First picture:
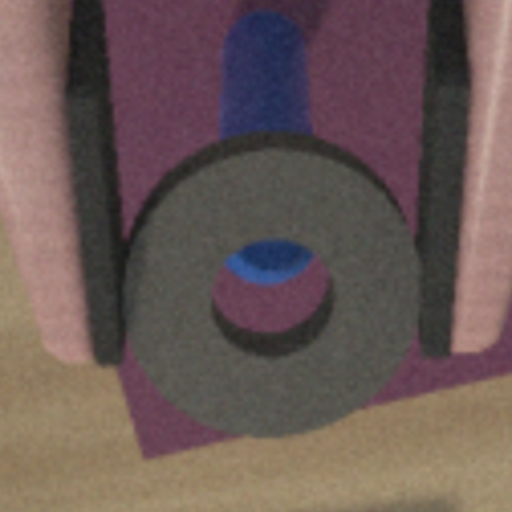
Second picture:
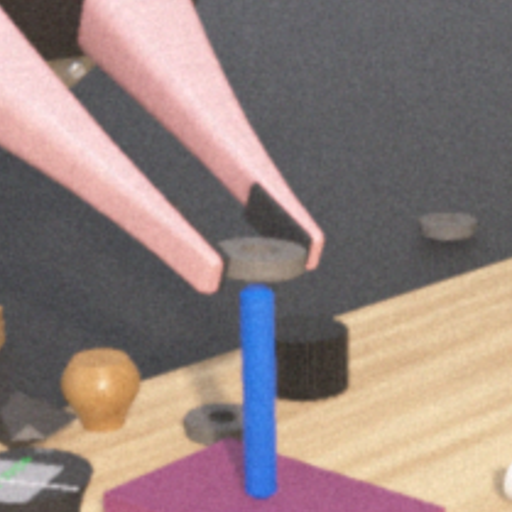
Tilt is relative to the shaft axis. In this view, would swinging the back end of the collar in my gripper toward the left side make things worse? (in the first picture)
No
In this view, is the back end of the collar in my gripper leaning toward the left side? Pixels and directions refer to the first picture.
No
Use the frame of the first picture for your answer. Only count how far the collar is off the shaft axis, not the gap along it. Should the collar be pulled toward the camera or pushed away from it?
pulled
